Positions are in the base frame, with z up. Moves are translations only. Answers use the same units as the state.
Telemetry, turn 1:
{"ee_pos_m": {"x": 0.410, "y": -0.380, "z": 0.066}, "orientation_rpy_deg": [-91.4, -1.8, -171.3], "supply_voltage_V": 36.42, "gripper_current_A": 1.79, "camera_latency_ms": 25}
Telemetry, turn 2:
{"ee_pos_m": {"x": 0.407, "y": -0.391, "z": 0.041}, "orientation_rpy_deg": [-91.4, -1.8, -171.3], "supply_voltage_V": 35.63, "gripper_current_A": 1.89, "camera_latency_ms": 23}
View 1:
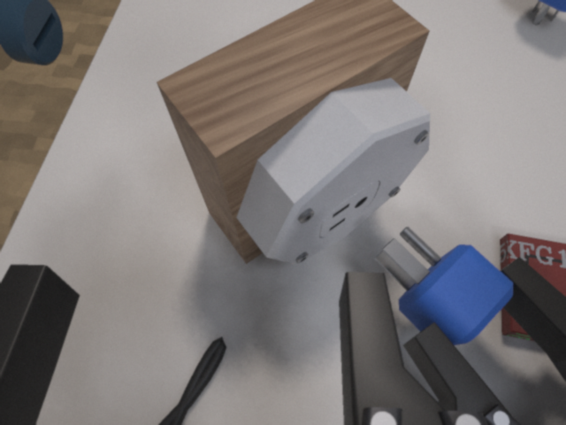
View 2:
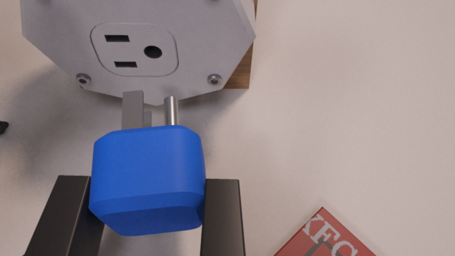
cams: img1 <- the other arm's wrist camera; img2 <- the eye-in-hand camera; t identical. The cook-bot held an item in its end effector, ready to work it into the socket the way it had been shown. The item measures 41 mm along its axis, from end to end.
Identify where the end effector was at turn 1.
{"x": 0.410, "y": -0.380, "z": 0.066}
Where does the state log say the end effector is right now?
{"x": 0.407, "y": -0.391, "z": 0.041}
